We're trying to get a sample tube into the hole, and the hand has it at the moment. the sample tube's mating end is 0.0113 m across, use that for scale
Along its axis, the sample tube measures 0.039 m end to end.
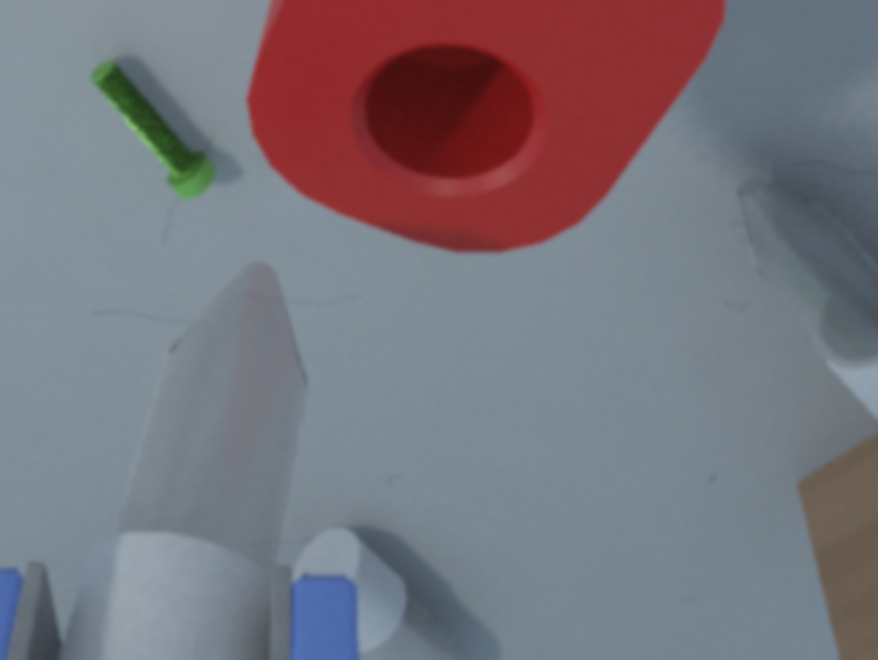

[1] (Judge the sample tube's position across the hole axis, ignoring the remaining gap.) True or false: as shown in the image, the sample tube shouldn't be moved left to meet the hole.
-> True
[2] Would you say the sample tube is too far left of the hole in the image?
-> Yes
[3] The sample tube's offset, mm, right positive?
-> -13.7 mm
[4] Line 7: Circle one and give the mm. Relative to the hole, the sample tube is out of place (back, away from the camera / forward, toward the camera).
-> Back, away from the camera, 11.8 mm
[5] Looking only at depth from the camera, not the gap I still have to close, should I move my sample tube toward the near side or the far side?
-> Toward the near side.
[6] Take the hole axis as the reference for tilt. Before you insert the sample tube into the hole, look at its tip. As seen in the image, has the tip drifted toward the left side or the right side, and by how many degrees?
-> The right side, 2 degrees
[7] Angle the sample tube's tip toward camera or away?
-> away
